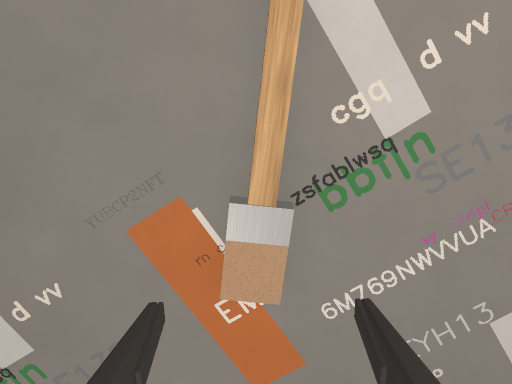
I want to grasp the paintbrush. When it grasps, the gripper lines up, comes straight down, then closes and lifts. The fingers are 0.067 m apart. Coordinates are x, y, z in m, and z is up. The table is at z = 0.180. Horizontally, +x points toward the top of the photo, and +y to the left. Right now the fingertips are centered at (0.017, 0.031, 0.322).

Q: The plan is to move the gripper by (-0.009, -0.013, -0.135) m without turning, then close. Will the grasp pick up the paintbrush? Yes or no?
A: Yes

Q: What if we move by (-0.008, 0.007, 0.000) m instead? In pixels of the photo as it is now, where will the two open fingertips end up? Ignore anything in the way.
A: (145, 329) and (332, 326)

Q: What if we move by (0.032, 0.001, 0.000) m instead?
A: (155, 229) and (358, 225)

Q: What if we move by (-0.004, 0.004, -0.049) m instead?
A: (177, 256) and (323, 253)
